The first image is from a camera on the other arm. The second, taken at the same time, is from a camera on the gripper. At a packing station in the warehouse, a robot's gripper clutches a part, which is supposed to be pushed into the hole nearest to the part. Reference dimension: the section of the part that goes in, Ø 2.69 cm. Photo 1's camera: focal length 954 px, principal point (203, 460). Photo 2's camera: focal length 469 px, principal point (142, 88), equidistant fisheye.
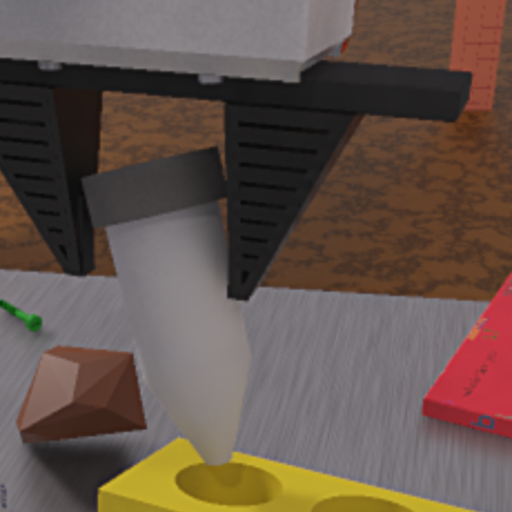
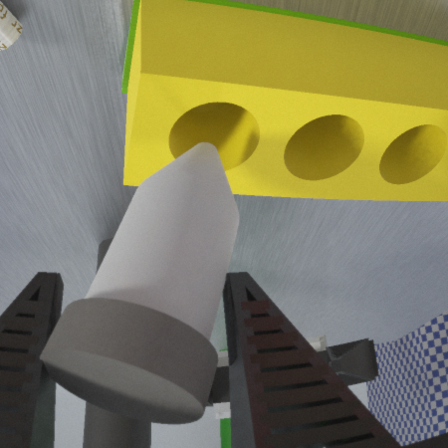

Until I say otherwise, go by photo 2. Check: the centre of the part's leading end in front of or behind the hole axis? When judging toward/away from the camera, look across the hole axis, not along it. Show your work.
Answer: Photo 2: leading end at (206, 151), hole at (214, 139)
Photo 1: leading end at (218, 460), hole at (228, 482)
Let g be the gap along the axis, d the offset away from photo 2's camera, and s the offset to the right in photo 2
s ≈ -3.0 mm
In photo 2 it looks 2.8 mm out along the axis: 0.65 g + 0.76 d + 0.01 s = 2.8
In photo 1 it looks 5.2 mm out along the axis: 0.91 g - 0.4 d - 0.02 s = 5.2
Solving: g = 5.3 mm, d = -0.8 mm
Answer: in front
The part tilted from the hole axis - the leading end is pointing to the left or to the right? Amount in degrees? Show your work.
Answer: Leading end at (206, 151)
50 mm back along its center line: (155, 296)
If it were straight, that would be at (228, 304)
The difference has a component of 70.7 px to the left
At about 4.73 px/mm, that's 70.7 / 4.73 = 14.9 mm
Its back end leans asin(14.9 / 50) = 17° that way, so its leading end points to the right
Answer: right, 17°
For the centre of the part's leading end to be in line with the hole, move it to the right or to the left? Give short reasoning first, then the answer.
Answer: Leading end at (206, 151), hole at (214, 139)
Gap along the axis ≈ 5.3 mm
Pushed straight in, it lands at (204, 139)
Its miss has a component of 10.3 px to the left
Scale that way ≈ 3.38 px/mm
Offset = 10.3 / 3.38 = 3.0 mm
Answer: right
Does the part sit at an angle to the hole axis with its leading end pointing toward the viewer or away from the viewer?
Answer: away
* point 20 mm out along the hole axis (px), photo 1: (235, 408)
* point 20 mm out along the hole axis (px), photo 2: (223, 187)
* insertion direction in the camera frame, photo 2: [0.00, -0.55, 0.84]
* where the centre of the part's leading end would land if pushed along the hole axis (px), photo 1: (217, 480)
